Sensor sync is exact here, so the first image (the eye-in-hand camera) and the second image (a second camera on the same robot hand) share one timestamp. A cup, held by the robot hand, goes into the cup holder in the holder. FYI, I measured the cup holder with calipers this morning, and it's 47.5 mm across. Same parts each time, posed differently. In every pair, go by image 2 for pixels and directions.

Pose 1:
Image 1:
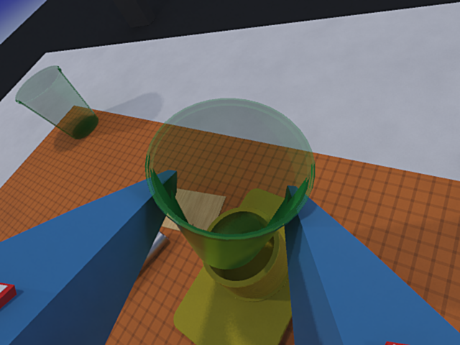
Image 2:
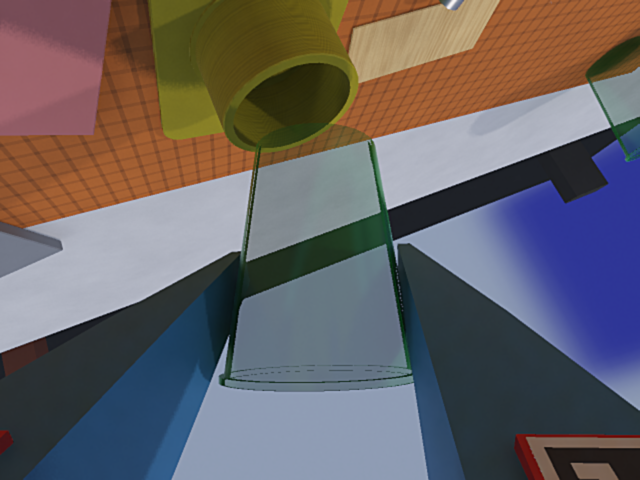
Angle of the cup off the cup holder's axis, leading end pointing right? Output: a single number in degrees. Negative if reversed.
22
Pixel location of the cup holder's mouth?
[293, 110]

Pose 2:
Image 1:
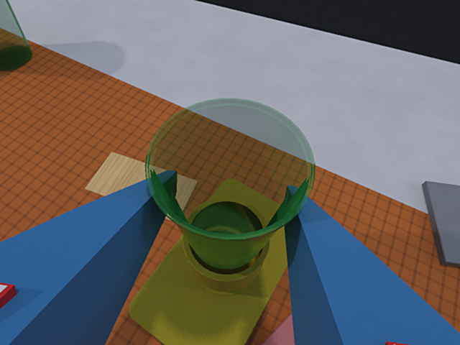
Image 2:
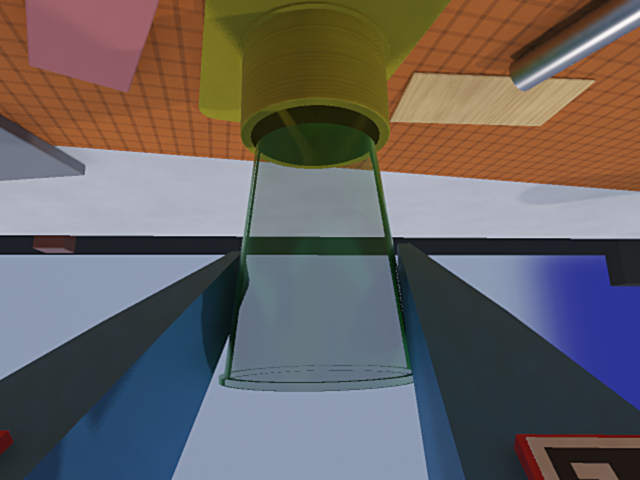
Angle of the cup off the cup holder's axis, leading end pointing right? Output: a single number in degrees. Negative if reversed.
0
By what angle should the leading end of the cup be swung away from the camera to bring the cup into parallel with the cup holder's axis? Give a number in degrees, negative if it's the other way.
0
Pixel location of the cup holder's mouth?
[315, 140]

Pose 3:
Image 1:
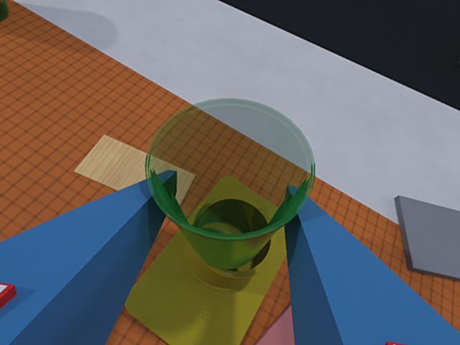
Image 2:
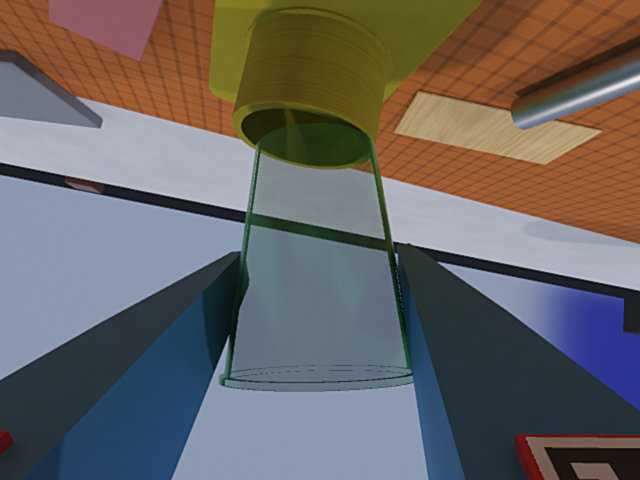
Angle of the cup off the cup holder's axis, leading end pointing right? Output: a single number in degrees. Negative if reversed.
-11
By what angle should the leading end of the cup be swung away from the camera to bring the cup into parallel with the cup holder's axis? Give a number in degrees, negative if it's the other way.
-3
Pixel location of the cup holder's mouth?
[302, 141]

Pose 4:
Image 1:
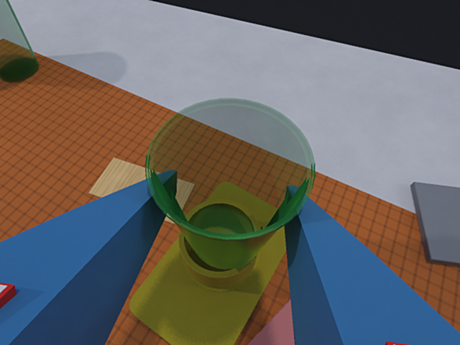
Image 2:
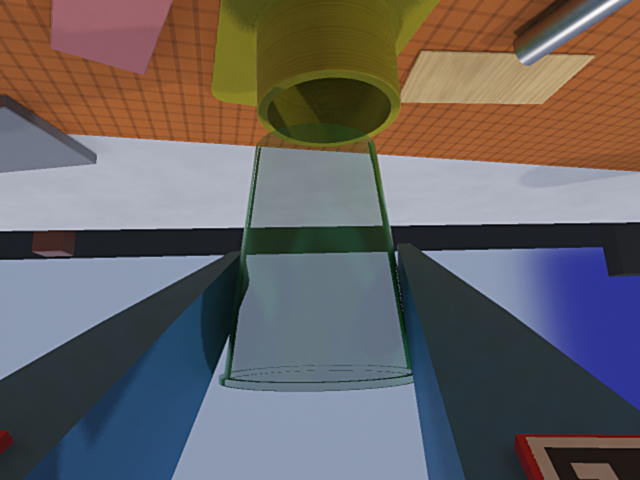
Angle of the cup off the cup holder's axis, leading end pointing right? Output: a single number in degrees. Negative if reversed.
1
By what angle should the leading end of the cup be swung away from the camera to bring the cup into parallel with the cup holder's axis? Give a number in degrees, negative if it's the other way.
0
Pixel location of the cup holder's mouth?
[329, 115]

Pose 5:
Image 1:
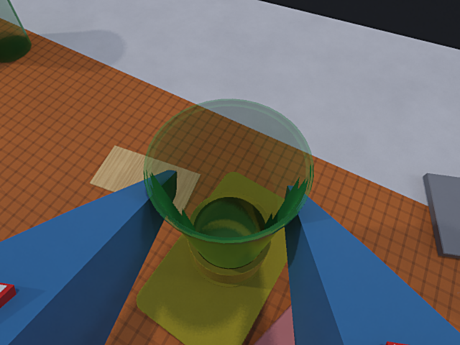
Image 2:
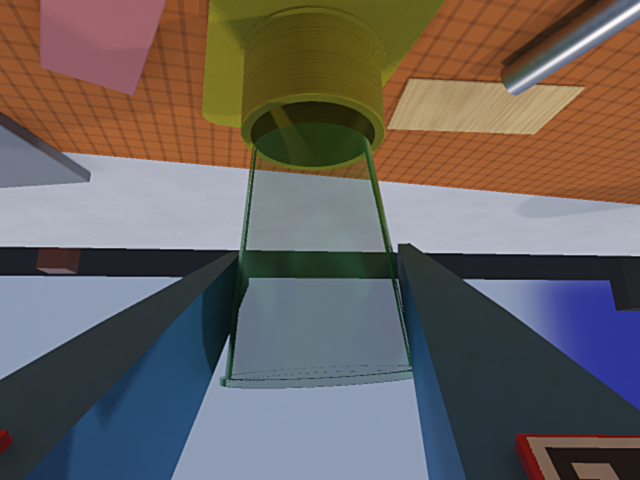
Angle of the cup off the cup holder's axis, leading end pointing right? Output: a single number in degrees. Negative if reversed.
-2
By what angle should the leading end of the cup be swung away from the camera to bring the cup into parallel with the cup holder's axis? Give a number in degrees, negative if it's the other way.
2
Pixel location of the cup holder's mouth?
[313, 138]
